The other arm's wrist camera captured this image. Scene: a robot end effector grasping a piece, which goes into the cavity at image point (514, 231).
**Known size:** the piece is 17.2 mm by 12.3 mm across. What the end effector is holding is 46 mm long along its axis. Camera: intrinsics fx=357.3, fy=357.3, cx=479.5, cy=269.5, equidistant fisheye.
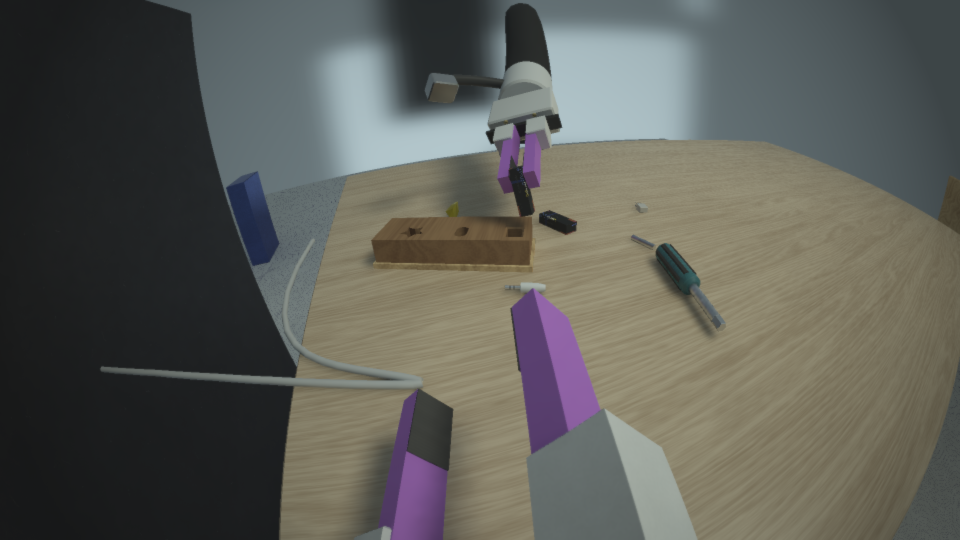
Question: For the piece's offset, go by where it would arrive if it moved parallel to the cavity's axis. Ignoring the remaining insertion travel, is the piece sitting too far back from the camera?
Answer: Yes.
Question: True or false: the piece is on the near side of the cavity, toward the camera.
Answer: False
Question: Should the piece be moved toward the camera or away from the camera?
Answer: toward the camera
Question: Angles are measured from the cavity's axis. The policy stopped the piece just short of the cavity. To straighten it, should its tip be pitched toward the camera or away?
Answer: Its tip should be pitched away from the camera.
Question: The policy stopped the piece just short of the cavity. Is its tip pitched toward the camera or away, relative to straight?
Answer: Its tip is pitched toward the camera.
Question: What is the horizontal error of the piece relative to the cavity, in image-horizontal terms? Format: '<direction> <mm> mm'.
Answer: right 13.5 mm
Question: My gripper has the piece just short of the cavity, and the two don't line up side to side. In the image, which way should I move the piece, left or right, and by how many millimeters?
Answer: Left, 13.5 mm
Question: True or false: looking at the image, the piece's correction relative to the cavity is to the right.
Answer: False
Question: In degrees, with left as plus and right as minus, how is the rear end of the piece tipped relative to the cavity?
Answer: +11°
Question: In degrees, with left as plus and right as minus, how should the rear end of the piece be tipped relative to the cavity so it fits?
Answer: -11°
